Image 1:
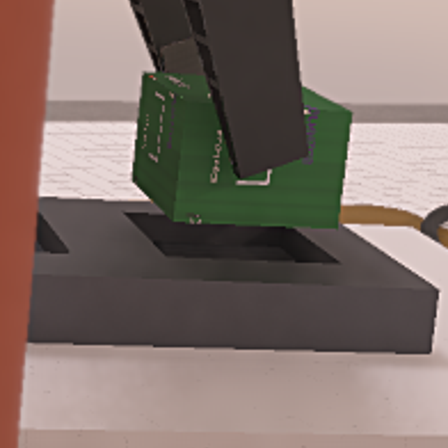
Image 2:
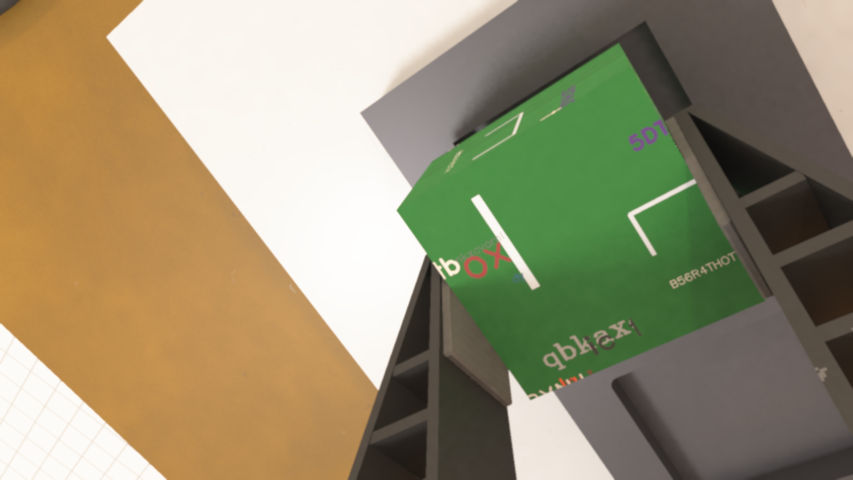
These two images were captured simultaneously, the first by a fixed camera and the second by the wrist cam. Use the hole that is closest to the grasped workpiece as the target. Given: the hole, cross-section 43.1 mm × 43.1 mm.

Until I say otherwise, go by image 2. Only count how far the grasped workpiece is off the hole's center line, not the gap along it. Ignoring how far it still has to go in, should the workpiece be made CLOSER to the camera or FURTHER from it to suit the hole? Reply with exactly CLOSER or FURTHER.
CLOSER
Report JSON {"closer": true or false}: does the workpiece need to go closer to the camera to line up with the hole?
{"closer": true}
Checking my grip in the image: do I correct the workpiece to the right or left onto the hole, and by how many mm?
Right, 4.4 mm
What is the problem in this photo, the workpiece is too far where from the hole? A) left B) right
A
